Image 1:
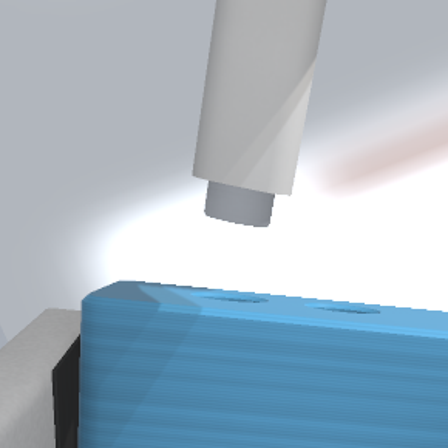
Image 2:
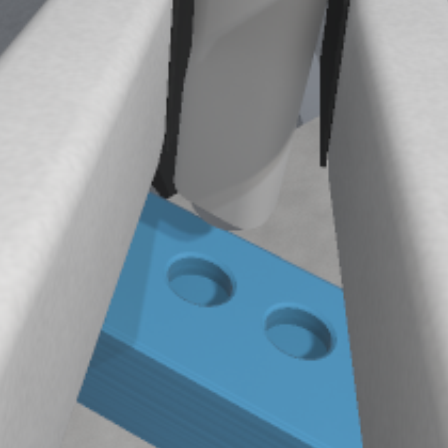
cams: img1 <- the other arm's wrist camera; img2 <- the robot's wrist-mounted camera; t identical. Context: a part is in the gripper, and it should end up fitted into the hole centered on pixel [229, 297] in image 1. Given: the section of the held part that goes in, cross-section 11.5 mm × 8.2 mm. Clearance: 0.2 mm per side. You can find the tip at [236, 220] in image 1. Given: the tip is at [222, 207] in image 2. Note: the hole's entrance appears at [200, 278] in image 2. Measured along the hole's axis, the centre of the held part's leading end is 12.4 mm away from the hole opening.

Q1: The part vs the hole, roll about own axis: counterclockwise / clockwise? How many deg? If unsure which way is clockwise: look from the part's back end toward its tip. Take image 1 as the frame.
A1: 0 degrees
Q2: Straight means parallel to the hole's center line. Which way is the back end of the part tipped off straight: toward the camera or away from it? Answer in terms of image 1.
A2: The back end is tipped toward the camera.
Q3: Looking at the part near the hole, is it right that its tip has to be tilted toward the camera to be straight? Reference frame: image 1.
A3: Yes
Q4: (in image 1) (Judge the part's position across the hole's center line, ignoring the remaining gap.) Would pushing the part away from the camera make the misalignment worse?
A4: Yes
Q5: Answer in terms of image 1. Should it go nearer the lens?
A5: Yes
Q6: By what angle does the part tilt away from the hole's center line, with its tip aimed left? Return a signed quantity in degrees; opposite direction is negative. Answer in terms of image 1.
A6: 5
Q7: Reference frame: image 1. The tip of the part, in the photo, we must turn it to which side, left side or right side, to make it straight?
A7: right
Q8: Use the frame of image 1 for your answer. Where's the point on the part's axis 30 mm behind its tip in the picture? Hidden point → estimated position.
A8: [266, 32]
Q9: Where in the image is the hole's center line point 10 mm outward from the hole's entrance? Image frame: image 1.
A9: [233, 236]
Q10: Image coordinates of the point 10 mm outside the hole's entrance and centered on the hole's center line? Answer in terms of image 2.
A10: [202, 244]
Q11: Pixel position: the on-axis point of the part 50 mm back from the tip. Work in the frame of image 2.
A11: [255, 19]
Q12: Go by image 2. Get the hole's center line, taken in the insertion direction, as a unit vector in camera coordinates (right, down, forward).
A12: [-0.11, 0.70, 0.70]
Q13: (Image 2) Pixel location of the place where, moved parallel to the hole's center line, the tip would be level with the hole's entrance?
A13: [219, 249]
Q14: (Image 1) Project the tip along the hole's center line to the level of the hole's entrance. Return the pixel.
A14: [231, 292]
